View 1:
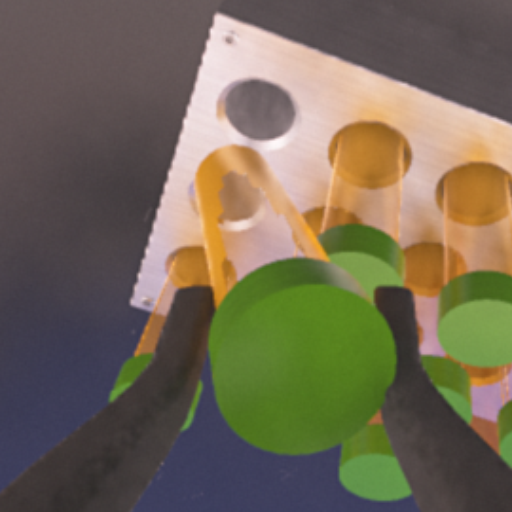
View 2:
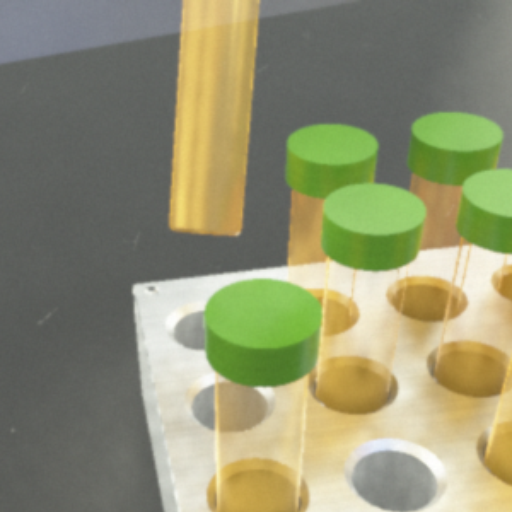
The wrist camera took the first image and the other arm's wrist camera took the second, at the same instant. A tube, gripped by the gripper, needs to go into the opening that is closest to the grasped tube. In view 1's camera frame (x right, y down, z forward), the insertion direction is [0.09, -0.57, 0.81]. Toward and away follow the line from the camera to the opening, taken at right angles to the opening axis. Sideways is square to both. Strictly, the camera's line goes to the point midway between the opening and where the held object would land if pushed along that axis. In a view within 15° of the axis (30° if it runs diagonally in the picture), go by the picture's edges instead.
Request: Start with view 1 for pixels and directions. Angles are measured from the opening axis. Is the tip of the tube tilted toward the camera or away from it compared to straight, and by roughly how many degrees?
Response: Away from the camera, 28°
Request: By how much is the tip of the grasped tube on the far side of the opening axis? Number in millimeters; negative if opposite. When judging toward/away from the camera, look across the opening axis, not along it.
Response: 0.0
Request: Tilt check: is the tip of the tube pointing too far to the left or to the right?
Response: left
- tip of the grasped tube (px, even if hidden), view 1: (233, 181)
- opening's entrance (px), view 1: (258, 115)
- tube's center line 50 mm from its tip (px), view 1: (259, 247)
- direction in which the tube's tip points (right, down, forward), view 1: [-0.25, -0.21, 0.94]
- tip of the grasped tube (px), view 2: (204, 232)
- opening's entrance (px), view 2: (207, 325)
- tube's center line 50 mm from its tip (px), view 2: (218, 40)
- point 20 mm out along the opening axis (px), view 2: (205, 268)
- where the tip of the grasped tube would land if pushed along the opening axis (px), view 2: (207, 325)
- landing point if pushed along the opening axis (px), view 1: (258, 114)
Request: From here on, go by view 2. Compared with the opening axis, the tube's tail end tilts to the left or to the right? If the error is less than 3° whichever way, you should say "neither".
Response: right
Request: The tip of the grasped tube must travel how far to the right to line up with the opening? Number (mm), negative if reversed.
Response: 0.0
